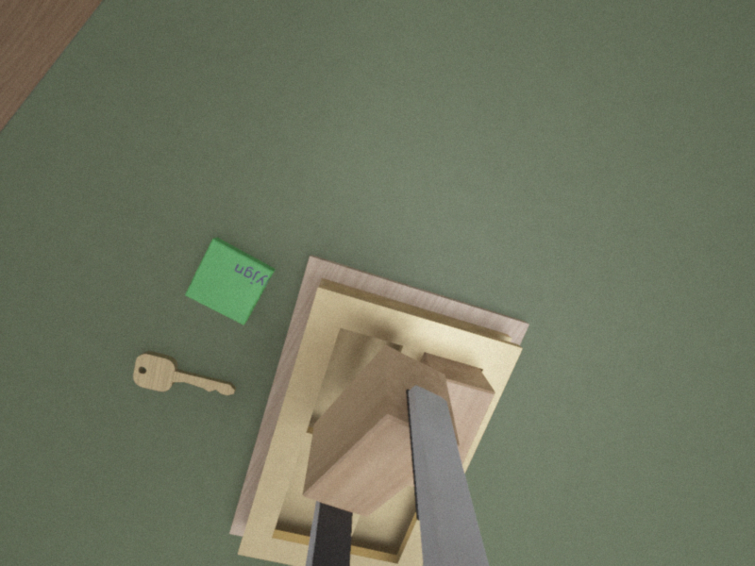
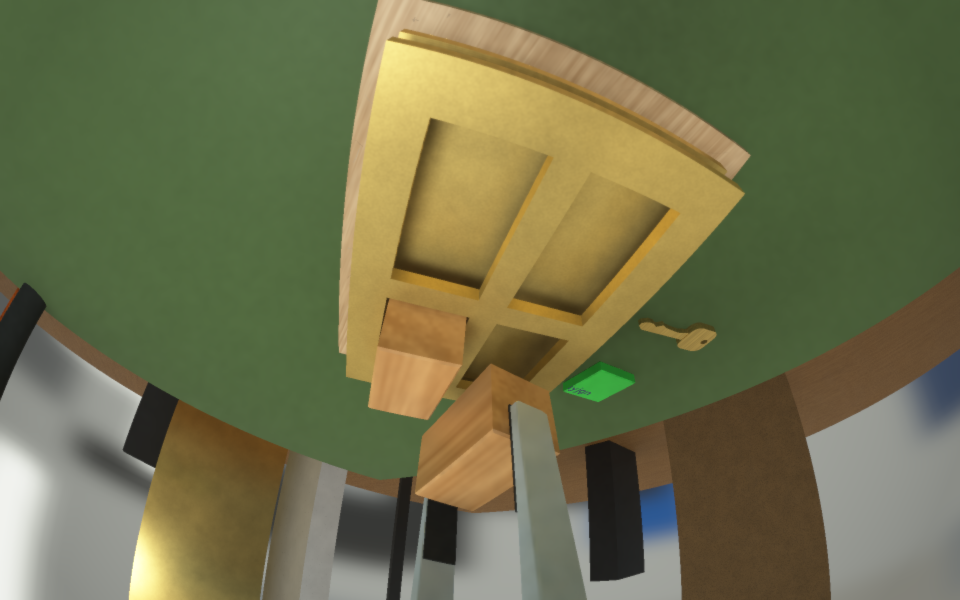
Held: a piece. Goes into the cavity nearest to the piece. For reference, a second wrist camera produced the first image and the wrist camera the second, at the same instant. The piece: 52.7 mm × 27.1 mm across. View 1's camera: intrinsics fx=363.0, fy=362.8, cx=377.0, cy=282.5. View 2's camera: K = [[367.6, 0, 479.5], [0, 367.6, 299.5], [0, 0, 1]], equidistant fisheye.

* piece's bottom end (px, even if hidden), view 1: (376, 398)
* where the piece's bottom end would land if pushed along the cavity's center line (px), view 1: (374, 375)
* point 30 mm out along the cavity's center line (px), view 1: (352, 434)
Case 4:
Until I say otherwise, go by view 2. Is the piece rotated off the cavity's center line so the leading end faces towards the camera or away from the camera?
away
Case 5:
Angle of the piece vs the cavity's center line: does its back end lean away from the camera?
no
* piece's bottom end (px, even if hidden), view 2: (481, 414)
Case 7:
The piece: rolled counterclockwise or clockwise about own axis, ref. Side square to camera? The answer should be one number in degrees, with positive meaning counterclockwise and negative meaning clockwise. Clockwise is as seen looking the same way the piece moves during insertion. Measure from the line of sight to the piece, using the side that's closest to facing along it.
-34
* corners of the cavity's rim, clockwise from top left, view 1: (340, 327), (403, 345), (365, 447), (305, 432)
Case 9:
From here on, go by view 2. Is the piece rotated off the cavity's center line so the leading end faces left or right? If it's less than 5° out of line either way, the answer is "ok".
ok
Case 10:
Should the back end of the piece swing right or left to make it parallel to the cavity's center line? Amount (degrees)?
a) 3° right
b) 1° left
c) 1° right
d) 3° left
d
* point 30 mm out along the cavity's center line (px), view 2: (505, 435)
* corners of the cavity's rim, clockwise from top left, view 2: (496, 323), (569, 340), (512, 397), (455, 387)
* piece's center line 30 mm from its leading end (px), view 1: (375, 472)
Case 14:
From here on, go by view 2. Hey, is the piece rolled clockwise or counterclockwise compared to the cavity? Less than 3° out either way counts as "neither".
clockwise
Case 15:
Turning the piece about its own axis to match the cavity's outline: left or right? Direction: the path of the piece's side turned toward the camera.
left
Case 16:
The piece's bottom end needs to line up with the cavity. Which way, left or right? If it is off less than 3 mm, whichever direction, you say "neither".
right
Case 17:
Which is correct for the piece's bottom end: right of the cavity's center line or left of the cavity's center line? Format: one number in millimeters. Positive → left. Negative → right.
9.6
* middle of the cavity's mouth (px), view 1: (353, 390)
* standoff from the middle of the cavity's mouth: 18.7 mm
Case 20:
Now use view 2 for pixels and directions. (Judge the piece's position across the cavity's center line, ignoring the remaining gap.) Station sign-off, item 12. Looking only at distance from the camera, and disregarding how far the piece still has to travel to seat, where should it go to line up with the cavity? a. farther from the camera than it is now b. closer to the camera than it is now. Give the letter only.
b
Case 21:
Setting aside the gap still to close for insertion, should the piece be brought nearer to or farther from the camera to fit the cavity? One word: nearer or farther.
nearer
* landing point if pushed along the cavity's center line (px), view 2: (483, 374)
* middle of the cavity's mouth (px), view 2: (506, 367)
